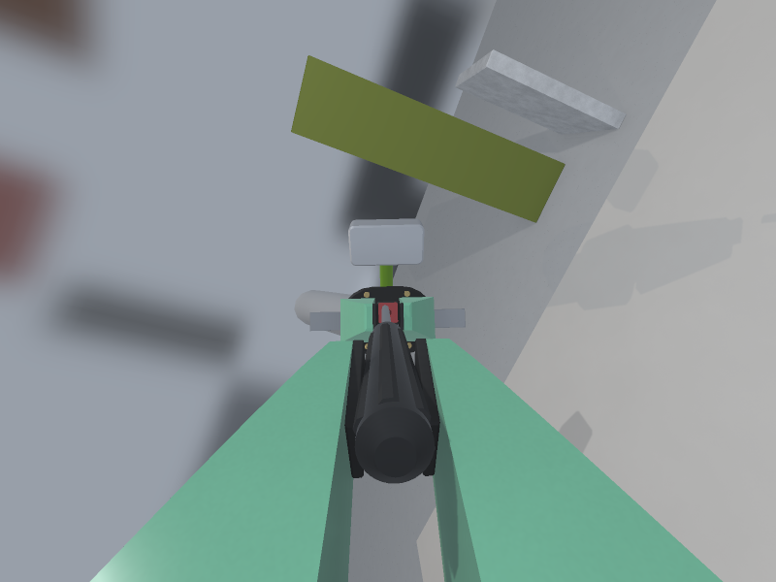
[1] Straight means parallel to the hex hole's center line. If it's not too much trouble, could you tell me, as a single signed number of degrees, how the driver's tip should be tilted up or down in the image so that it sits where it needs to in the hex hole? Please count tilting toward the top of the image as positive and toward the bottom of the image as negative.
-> -11°
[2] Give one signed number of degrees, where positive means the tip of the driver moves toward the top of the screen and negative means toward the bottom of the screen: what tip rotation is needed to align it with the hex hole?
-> -11
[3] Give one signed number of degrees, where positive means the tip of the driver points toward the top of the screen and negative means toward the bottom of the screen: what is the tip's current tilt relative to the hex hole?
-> 11
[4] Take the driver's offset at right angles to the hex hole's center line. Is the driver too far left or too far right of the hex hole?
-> left
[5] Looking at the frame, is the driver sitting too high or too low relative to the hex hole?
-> Too high
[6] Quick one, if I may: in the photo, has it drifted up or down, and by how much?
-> Up, 2.1 mm
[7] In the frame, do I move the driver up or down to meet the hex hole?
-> down
